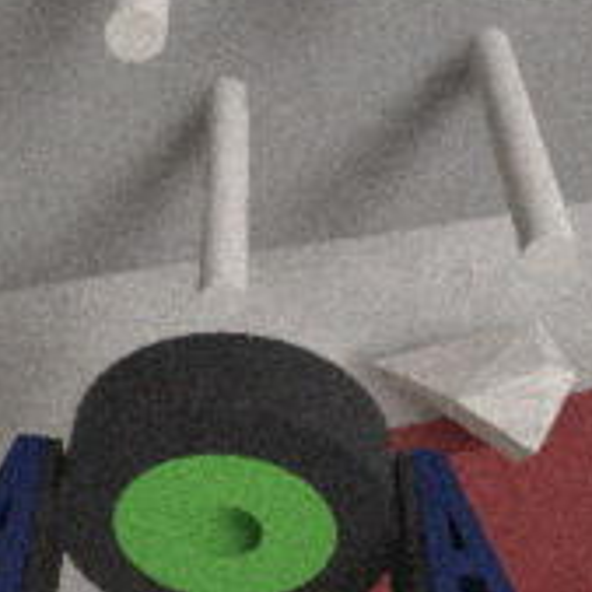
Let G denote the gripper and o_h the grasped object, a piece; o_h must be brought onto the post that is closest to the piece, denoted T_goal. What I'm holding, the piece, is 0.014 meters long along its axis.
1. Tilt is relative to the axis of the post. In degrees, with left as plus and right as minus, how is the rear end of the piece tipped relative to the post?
+3°
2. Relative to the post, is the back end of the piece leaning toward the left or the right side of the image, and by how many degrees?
Toward the left side, 3 degrees
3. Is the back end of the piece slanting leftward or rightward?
It slants leftward.
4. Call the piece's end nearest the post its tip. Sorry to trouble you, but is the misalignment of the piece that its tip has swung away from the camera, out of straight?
Yes
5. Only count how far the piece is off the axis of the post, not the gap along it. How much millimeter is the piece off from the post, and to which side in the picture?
2 mm to the right
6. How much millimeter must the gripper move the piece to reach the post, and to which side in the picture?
2 mm to the left
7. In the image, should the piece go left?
Yes
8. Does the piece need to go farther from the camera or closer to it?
Farther from the camera, by 2 mm.
